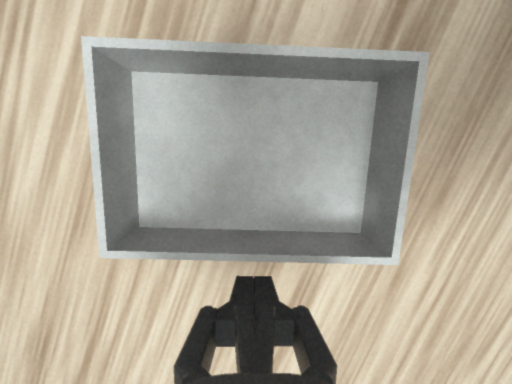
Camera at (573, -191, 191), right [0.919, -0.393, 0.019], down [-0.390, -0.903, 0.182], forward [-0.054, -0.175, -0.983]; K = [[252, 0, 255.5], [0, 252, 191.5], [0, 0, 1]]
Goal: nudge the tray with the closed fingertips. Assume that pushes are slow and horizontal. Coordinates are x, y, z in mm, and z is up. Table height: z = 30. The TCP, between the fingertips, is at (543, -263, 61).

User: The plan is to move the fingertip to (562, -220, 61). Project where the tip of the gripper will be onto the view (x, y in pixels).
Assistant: (253, 204)

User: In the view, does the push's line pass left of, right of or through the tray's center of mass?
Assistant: Through it

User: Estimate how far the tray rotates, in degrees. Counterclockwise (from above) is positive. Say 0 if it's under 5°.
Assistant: 0
